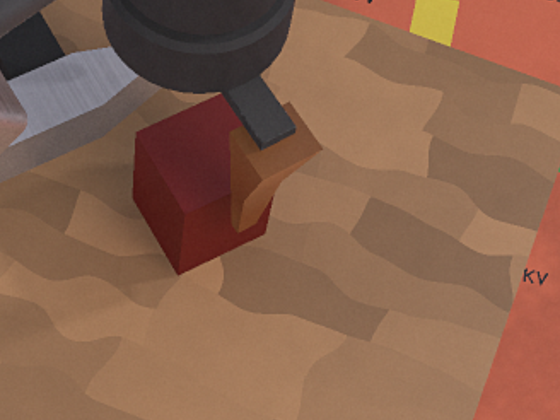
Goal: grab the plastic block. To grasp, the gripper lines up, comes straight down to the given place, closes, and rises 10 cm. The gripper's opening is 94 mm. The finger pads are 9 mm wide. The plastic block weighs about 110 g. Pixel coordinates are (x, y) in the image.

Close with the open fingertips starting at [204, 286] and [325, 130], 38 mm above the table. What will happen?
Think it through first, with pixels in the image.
Way in: clear.
The fingers overlap it by 25 mm from their tips.
They meet a corner or a slope.
That's too steep for friction to hold.
Answer: It slips out as the fingers close.
